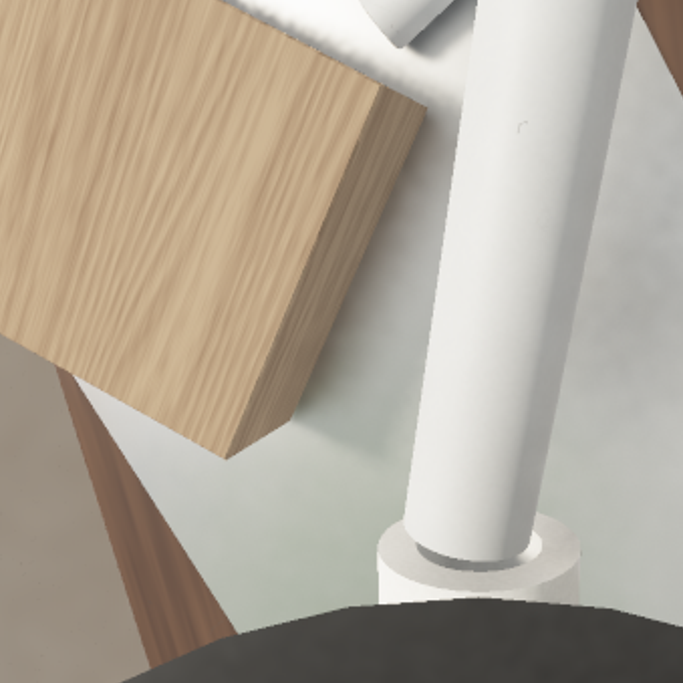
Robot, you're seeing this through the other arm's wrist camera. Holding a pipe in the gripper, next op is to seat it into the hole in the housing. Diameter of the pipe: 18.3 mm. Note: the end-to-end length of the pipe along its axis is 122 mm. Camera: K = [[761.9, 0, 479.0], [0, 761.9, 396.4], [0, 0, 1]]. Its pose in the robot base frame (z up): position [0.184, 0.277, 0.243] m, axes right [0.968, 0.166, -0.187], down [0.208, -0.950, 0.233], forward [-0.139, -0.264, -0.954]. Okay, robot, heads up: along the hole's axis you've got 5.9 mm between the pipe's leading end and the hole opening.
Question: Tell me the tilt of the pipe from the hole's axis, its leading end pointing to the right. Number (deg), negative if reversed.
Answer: -9
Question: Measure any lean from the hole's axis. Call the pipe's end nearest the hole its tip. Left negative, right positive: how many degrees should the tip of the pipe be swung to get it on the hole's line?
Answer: 9°
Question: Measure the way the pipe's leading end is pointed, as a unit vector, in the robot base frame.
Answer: [0.00, -1.00, -0.03]
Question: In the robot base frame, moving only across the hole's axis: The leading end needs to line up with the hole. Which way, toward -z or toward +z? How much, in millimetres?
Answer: -z, 8.2 mm
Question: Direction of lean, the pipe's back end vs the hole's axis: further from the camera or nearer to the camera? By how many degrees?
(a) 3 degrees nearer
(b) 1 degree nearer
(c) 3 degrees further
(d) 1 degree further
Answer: a
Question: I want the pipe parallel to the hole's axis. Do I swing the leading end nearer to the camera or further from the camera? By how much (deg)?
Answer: Nearer, 3 degrees
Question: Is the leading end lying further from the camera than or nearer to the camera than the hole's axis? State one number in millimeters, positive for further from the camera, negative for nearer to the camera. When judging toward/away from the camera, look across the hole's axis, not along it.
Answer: -8.0
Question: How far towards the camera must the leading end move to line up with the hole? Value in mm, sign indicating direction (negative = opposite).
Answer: -8.0
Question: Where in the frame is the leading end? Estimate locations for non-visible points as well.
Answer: (467, 528)
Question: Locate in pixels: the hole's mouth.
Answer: (479, 542)
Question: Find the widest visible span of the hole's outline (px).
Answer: 126 px
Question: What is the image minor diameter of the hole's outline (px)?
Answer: 54 px
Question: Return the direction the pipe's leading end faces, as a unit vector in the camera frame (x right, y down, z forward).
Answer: [-0.16, 0.94, 0.29]
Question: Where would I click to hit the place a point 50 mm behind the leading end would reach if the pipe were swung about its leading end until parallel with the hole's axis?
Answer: (467, 163)
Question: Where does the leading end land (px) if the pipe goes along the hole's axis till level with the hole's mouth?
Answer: (467, 566)
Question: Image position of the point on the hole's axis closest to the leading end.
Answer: (479, 506)
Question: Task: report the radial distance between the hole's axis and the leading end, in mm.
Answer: 8.2 mm
